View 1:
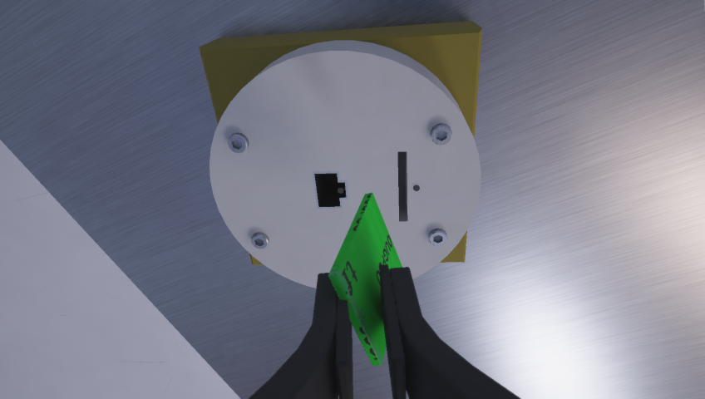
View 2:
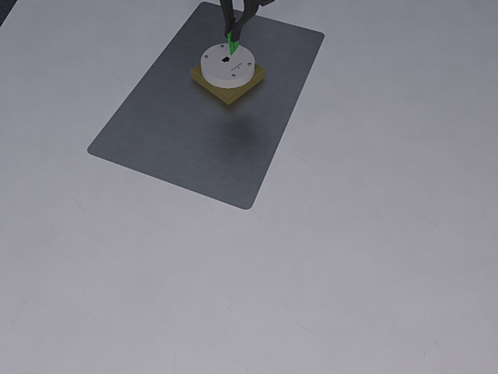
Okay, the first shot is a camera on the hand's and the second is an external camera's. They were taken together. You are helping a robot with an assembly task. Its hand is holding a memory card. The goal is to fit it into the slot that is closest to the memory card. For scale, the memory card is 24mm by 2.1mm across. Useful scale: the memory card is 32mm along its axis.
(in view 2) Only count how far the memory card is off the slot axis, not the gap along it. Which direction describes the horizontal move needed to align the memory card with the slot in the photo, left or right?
Right
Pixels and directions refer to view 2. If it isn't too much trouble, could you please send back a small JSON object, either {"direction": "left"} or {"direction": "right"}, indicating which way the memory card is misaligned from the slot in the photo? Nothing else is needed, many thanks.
{"direction": "left"}
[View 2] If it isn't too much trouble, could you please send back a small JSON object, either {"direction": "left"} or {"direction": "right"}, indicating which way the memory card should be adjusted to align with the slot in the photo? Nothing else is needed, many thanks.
{"direction": "right"}
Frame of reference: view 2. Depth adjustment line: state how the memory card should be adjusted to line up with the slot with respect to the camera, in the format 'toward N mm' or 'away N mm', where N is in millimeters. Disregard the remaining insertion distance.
toward 4.5 mm
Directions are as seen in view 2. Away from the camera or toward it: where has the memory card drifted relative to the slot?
Away from it
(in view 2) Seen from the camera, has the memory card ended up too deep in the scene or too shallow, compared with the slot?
Too deep
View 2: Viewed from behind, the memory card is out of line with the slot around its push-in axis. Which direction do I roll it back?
Clockwise
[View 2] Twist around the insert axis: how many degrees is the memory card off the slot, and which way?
18°, counterclockwise
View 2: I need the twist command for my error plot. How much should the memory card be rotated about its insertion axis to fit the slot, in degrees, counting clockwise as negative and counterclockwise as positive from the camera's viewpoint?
-18°
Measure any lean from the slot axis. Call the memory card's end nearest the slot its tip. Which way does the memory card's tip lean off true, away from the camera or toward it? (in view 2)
Toward
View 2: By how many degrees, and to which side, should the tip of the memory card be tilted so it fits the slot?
7° to the left
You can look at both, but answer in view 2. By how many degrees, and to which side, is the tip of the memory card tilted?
7° to the right
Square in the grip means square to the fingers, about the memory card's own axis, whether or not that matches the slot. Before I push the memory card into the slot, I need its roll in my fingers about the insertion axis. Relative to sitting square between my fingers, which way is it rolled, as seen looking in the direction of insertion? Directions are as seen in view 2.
Counterclockwise
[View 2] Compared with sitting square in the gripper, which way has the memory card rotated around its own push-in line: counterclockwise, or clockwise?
It has rotated counterclockwise, by 17 degrees.
